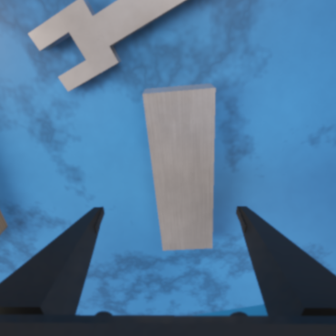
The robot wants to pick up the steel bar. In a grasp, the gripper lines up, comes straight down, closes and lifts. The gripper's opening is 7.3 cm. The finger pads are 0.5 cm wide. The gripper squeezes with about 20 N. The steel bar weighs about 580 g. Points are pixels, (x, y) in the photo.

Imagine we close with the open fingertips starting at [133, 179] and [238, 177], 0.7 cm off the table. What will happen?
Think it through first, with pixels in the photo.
Way in: clear.
The fingers overlap it by 0.8 cm from their tips.
Width at the pads: 3.9 cm
Once gripped, the pads press on it head-on.
Weight: about 580 g
Center of mass: [183, 179], 0.1 cm horizontally from the middle of where it's gripped
The pads can hold that.
Answer: It's held firmly, and lifts cleanly.
